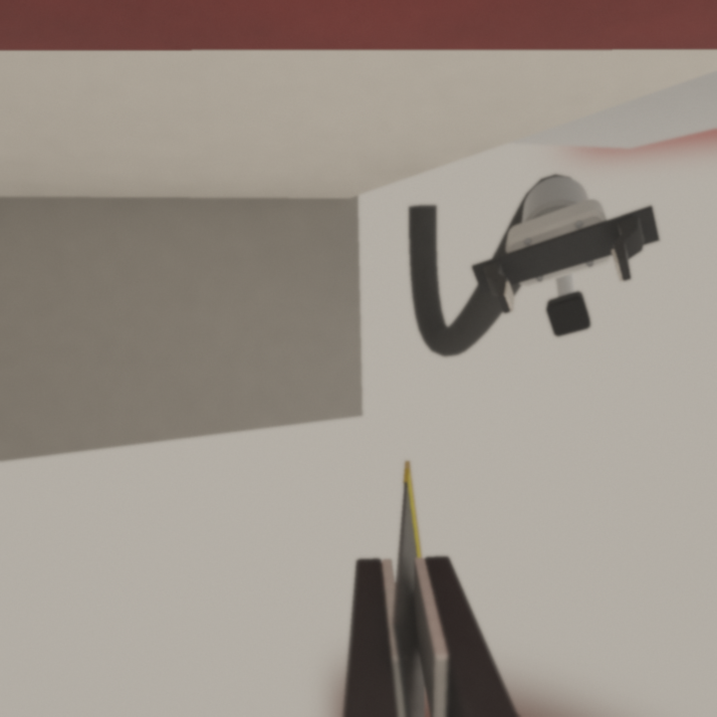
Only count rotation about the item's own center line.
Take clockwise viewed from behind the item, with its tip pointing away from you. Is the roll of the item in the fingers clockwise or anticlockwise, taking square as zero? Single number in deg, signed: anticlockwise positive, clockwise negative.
7

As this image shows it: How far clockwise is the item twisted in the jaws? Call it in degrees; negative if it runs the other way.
-7

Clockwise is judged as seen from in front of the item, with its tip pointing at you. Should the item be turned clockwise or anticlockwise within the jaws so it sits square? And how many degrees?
7° anticlockwise

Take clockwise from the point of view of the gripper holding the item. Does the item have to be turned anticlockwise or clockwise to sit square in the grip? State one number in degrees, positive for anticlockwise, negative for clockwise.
-7
